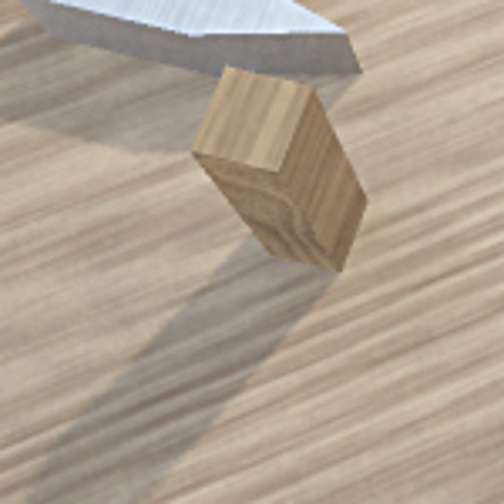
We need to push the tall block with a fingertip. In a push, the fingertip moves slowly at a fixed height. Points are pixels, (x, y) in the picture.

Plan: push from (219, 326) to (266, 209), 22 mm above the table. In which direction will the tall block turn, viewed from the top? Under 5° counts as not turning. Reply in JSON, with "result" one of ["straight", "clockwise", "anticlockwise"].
{"result": "clockwise"}
